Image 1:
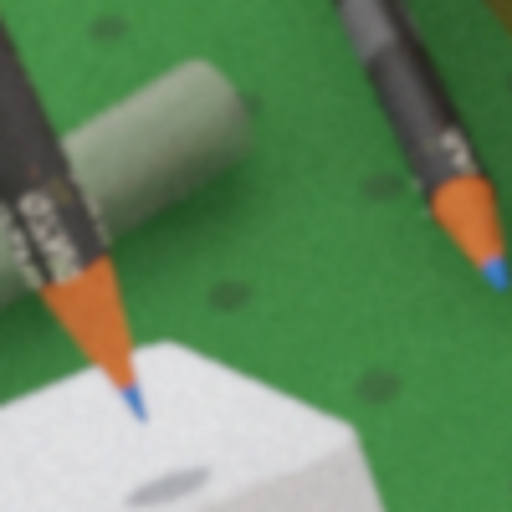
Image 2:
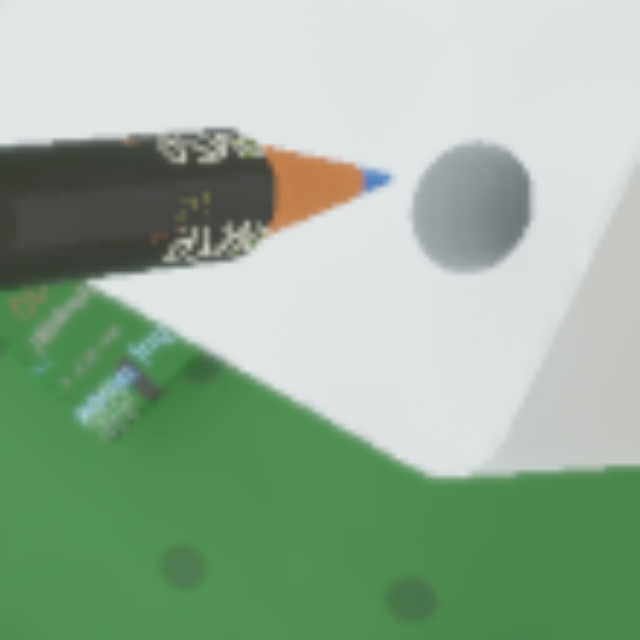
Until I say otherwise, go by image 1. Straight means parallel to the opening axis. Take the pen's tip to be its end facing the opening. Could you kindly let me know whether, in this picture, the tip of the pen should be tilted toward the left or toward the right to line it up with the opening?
The tip should be tilted toward the left.
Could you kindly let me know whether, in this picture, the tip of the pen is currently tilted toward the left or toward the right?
The tip is tilted toward the right.
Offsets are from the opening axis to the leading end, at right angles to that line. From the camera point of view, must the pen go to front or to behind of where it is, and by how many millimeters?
To front, 3.7 mm
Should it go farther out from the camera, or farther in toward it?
Farther in toward the camera, 3.7 mm.
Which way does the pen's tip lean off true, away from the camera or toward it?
Away
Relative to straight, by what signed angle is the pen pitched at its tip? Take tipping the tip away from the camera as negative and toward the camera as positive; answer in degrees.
-4°
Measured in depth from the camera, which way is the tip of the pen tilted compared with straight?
Away from the camera
